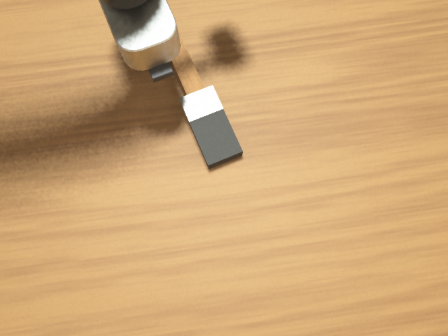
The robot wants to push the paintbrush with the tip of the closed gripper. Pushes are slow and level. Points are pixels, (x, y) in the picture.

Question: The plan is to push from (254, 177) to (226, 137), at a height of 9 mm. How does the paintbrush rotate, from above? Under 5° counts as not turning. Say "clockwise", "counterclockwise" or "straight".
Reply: straight
